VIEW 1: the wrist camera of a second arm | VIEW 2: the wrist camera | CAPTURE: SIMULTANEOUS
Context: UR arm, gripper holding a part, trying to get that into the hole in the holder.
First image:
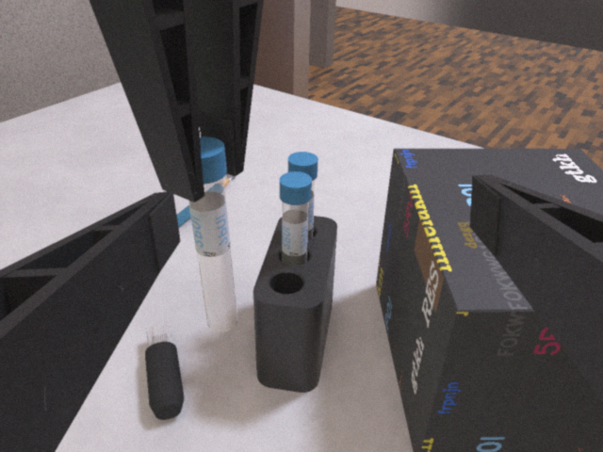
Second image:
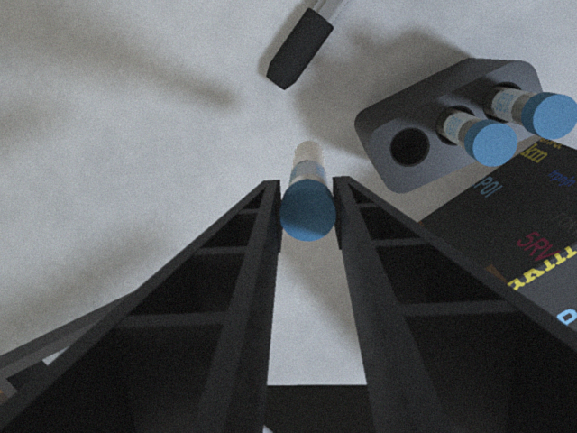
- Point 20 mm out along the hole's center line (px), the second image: (421, 158)
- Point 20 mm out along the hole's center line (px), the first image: (286, 246)
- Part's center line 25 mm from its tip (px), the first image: (216, 272)
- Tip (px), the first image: (222, 321)
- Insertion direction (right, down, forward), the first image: [-0.02, 0.82, 0.57]
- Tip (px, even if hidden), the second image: (308, 154)
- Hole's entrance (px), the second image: (409, 147)

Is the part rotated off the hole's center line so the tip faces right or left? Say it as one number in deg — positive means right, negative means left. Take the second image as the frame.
+1
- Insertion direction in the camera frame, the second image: [0.02, -0.33, 0.94]

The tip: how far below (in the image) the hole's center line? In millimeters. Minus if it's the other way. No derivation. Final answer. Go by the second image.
+1.3

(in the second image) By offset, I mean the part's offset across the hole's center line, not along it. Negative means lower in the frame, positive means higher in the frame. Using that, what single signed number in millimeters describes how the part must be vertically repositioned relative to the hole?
+1.3 mm
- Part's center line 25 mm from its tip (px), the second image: (308, 169)
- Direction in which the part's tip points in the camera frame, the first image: [0.00, 0.81, 0.58]
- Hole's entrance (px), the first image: (286, 281)

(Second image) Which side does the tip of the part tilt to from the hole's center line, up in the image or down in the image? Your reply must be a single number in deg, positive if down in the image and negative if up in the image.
0
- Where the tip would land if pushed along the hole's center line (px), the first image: (224, 338)
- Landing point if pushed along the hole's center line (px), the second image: (308, 150)
